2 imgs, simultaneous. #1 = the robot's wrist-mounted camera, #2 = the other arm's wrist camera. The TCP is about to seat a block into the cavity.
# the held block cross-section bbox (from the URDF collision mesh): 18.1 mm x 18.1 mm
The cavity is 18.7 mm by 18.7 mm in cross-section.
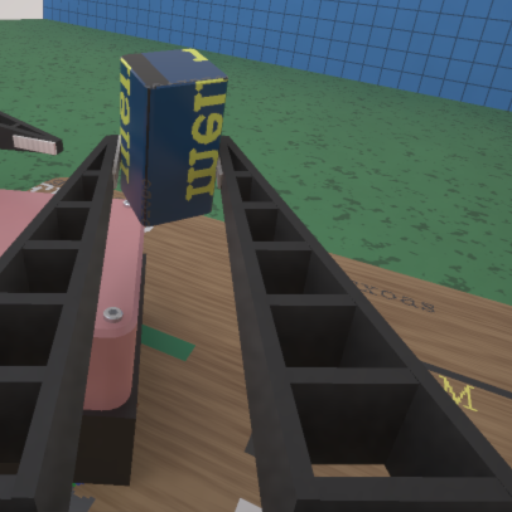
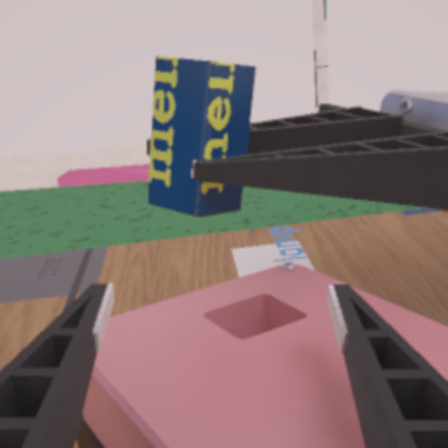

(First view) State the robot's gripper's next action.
Tilt the block's tail end 3.4° right and 11.5° away from the camera, pivoting on its tip. Turn it 23.0° clockwise, as seen from its tail end. Move the block 2.8 cm left and 0.4 cm away from the camera. Then slide it straight in.

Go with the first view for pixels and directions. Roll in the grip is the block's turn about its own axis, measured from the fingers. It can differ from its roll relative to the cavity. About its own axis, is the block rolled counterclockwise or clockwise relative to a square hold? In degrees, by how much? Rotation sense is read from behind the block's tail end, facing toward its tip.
Counterclockwise, 22.6°
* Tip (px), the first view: [164, 199]
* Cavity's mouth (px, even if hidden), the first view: [49, 256]
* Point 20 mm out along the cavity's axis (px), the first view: [49, 186]
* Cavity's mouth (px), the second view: [254, 315]
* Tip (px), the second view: [194, 207]
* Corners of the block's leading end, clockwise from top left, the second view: [144, 203], [190, 197], [243, 210], [199, 218]
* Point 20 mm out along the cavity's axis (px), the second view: [246, 232]
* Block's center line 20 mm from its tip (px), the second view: [201, 125]
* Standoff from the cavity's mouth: 2.0 cm
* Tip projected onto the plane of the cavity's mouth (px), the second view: [203, 279]
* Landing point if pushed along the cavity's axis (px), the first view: [157, 268]

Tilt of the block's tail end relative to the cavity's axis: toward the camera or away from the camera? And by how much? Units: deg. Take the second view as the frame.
Away, 3.3°

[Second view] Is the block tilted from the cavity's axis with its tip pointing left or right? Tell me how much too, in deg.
Left, 11.5°
